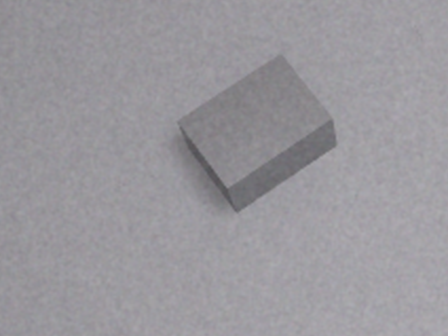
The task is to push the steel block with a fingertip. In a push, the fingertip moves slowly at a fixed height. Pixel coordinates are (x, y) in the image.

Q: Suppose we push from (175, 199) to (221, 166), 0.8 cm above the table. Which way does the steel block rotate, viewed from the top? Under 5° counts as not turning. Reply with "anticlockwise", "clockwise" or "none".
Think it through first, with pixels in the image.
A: In the image, it goes mostly right.
The center of mass is at (258, 133). Projected to the push's height, it's at (260, 139).
The push's line passes through the center of mass.
Pushing right, through the center of mass, slides it with almost no turn.
Answer: none
